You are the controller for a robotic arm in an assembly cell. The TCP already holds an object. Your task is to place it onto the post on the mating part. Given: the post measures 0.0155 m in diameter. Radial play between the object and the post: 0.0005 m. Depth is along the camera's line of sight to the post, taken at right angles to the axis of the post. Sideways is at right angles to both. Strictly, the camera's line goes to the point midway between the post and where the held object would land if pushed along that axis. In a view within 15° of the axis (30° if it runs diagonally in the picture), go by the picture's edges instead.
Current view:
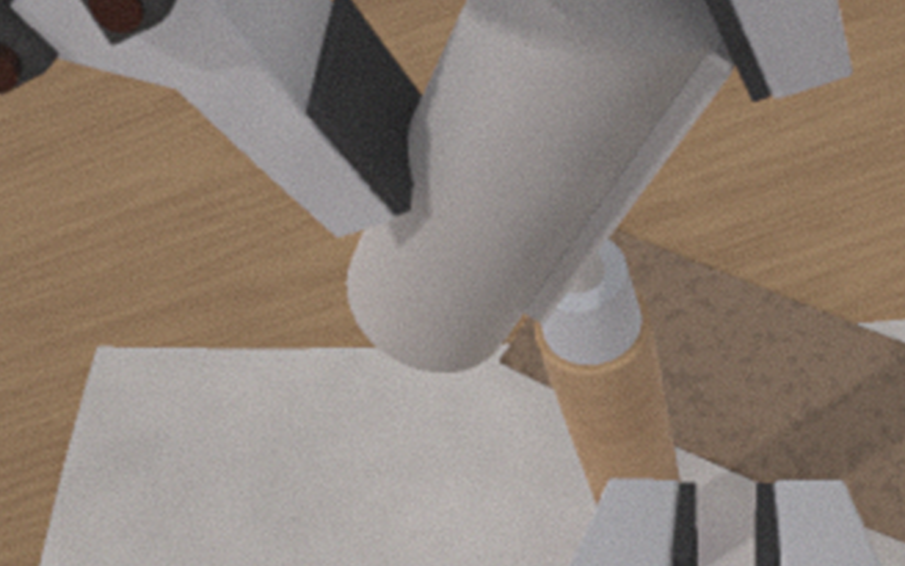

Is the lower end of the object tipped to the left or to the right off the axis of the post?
left

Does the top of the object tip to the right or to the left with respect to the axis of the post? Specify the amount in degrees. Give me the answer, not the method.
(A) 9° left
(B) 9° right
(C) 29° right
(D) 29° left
C

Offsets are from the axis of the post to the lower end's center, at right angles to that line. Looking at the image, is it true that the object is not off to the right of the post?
Yes

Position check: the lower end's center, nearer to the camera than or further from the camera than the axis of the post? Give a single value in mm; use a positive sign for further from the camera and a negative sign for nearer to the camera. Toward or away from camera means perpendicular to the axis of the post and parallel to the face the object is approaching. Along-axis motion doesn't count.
-14.9
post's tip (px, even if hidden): (569, 234)
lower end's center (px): (429, 296)
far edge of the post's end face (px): (564, 222)
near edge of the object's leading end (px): (445, 374)

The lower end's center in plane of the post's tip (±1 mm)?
no
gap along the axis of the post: 16.2 mm
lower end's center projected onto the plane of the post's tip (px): (461, 366)
